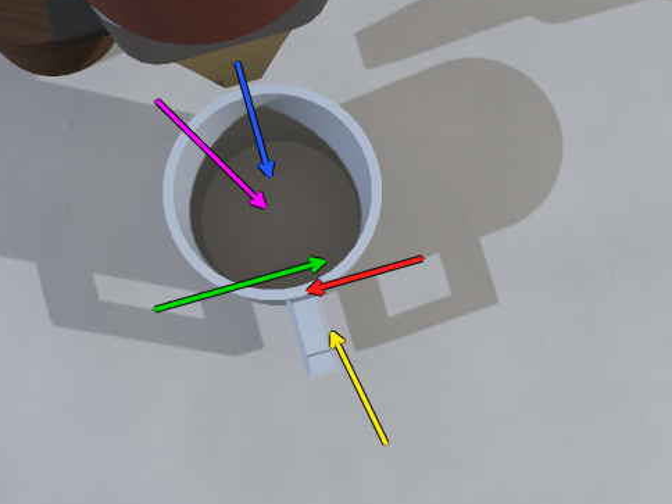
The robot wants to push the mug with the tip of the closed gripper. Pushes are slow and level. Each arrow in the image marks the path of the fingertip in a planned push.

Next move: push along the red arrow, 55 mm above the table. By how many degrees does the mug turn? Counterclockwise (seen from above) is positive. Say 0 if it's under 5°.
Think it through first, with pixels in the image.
The push goes from (421, 258) to (309, 290).
In the image, it goes mostly left.
The center of mass is at (281, 223). Projected to the push's height, it's at (279, 217).
The push's line passes below the center of mass.
Pushing left, below the center of mass, turns it clockwise.
Answer: -31
